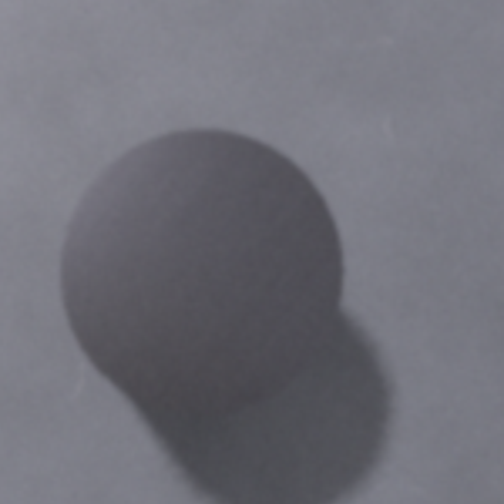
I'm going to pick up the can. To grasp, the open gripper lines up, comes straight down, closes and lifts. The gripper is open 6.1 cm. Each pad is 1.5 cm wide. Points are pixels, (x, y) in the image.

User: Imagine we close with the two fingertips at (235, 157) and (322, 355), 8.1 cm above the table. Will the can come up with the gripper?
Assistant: No.
